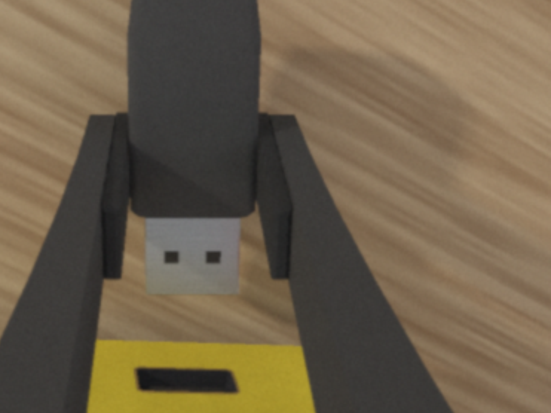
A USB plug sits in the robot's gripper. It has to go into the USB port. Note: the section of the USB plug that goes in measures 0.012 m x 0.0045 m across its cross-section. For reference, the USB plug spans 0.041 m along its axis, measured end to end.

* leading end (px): (191, 285)
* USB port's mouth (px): (186, 380)
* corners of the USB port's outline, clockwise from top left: (135, 368), (230, 370), (238, 393), (139, 391)
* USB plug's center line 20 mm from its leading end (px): (192, 146)
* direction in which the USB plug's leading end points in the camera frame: [0.00, 0.94, 0.33]
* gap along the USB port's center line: 11.1 mm
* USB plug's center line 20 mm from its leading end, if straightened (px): (209, 139)
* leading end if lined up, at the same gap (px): (196, 301)
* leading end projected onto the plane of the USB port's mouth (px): (182, 362)

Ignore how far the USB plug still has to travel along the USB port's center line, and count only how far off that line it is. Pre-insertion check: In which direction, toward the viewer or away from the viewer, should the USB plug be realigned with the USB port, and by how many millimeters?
Toward the viewer, 4.1 mm

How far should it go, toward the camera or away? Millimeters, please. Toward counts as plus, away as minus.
+4.1 mm

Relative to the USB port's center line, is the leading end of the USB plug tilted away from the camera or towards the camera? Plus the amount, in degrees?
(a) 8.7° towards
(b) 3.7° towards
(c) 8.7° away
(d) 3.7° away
c

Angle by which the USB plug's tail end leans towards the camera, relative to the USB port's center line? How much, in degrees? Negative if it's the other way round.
8.7

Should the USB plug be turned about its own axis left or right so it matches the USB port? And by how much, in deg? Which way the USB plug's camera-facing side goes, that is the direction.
right, 7.3°

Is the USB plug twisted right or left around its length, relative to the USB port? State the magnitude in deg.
left, 7.3°

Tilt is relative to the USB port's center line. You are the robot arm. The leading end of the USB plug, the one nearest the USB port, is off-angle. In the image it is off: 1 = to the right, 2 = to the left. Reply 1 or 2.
1
